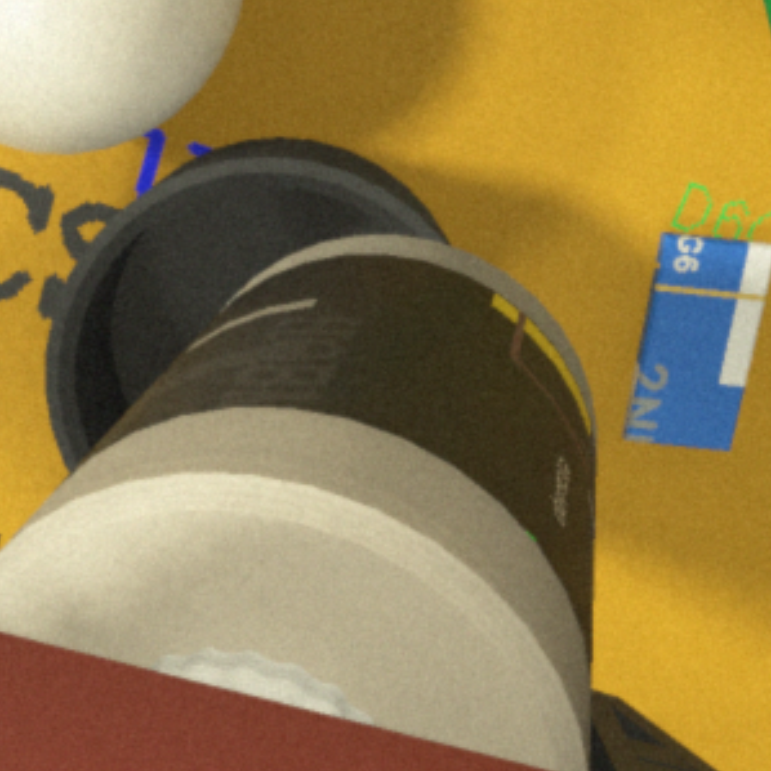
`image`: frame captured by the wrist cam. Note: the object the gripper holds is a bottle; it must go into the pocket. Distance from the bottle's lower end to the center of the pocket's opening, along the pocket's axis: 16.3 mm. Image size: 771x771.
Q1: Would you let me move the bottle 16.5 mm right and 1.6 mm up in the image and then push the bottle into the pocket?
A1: Not yet. That move goes the wrong way. Tilt the bottle's rear end 10.1° right and 5.5° up in the image, pivoting on its leading end. Move the bottle 16.5 mm left and 1.6 mm up in the image. Then push it straight in.
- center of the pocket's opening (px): (267, 391)
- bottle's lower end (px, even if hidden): (387, 435)
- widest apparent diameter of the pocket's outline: 394 px
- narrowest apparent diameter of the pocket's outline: 382 px
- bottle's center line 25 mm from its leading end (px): (354, 516)
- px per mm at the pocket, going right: 7.0
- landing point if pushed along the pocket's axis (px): (383, 403)
